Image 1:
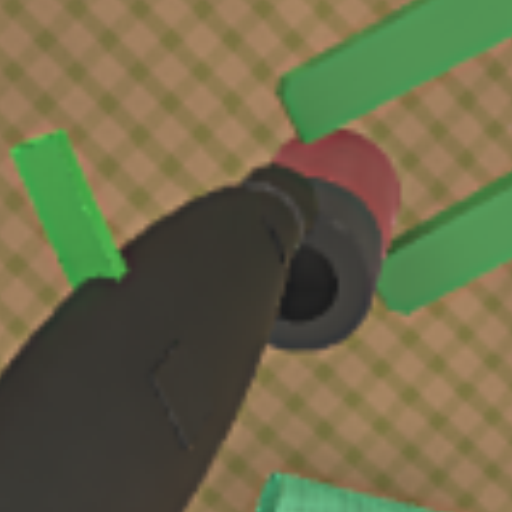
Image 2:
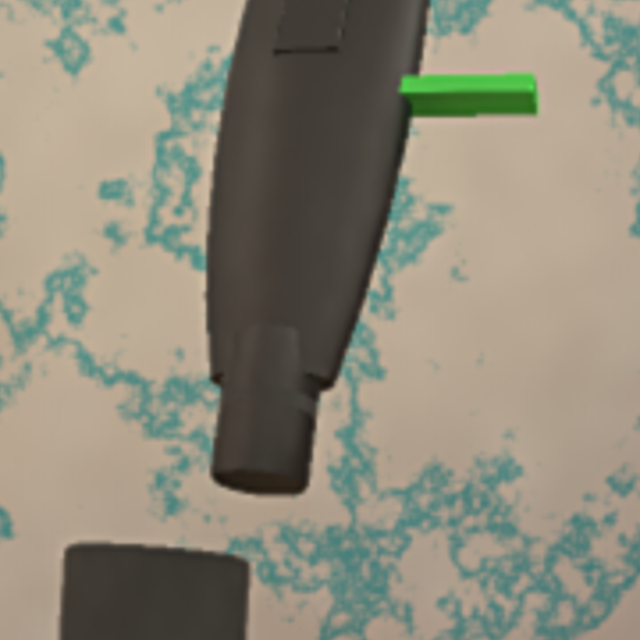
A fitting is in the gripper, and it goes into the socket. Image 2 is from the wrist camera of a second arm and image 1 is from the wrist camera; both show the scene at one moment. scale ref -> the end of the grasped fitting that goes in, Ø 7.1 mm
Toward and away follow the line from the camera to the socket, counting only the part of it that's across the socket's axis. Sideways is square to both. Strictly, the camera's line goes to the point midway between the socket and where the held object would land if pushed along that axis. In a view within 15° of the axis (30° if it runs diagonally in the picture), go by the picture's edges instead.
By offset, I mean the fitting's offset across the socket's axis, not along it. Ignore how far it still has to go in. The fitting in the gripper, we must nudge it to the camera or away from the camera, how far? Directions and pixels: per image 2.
Away from the camera, 6.3 mm.
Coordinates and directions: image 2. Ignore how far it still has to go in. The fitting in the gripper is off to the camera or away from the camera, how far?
To the camera, 6.3 mm.
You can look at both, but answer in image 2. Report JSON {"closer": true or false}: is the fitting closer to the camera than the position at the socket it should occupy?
{"closer": true}
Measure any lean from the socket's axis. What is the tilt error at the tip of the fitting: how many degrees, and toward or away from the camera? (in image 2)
7° toward the camera
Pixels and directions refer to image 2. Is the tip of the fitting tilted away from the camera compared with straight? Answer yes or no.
no
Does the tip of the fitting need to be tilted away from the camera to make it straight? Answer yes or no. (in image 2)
yes
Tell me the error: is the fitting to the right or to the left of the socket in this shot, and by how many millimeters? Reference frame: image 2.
To the right, 7.0 millimeters
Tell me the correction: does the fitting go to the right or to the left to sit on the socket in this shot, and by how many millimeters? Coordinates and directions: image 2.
To the left, 7.0 millimeters
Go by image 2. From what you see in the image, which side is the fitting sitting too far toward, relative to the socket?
The right
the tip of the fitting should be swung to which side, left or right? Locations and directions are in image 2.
right
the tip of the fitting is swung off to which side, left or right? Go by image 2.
left
